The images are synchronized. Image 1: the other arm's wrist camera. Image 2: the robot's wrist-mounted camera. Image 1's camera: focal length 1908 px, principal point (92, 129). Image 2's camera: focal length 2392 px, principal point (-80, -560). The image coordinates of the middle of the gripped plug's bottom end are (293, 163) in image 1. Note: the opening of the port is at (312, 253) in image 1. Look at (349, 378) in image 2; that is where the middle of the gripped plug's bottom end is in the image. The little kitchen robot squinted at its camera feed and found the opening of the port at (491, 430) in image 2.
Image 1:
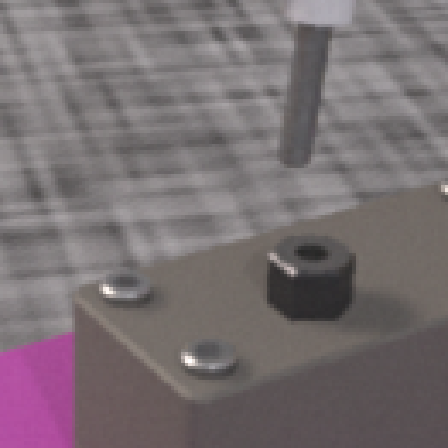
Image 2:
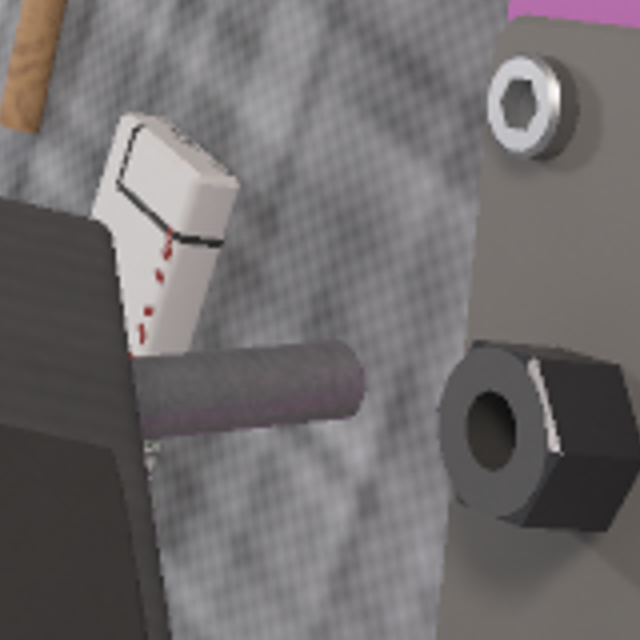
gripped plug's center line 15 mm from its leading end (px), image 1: (312, 40)
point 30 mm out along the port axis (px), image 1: (325, 16)
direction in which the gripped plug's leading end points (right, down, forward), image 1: [-0.11, 0.93, 0.35]
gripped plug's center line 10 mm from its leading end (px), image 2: (197, 393)
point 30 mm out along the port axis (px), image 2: (42, 394)
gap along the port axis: 11.7 mm
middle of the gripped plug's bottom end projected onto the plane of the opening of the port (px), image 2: (513, 393)
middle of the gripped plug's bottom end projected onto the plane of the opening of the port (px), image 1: (288, 252)
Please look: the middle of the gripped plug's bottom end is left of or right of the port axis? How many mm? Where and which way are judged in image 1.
left, 2.8 mm
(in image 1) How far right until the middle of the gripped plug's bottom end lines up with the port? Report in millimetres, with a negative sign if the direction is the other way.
+2.8
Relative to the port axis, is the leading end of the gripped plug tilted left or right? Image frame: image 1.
left
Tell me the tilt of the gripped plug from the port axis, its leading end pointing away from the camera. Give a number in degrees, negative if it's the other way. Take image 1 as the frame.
-5
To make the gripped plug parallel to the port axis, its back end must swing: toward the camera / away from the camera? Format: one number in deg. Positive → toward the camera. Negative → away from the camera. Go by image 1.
+5
